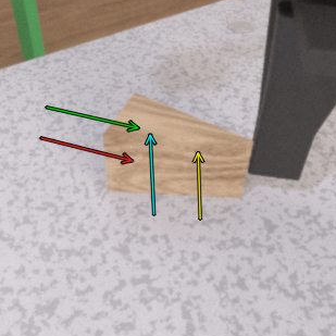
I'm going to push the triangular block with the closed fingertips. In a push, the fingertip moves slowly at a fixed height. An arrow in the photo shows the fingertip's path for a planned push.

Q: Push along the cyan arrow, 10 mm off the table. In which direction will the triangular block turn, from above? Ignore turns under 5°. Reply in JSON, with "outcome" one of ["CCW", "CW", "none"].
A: {"outcome": "CW"}
